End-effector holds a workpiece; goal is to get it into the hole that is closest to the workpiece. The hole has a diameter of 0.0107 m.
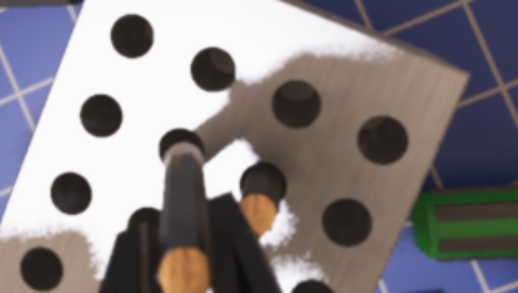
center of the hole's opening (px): (180,150)
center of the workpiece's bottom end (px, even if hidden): (183,161)
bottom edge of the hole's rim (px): (180,174)
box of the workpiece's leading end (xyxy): [168, 146, 198, 176]
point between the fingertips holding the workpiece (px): (188,236)
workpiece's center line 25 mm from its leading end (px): (184,193)
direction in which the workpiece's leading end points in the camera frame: [0.04, -0.07, 1.00]
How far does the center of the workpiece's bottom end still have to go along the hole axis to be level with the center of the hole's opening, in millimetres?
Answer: Unclear from nearly end-on: roughly 0 to 7 mm. A side view would help.
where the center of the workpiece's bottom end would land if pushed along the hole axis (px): (184,159)
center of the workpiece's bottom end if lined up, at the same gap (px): (179,152)
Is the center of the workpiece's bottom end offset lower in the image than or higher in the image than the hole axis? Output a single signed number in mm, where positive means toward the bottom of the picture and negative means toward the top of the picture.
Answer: 2.0
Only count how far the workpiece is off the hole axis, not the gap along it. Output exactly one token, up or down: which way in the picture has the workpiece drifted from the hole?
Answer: down
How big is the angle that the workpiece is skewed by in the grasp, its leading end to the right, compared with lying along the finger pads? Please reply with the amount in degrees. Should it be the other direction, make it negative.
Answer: -7
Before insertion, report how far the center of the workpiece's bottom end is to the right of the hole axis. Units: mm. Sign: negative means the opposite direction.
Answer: 1.0
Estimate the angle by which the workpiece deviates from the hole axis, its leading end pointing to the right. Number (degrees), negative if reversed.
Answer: -8
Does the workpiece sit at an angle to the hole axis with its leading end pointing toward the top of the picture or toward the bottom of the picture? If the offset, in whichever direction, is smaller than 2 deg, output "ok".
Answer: ok
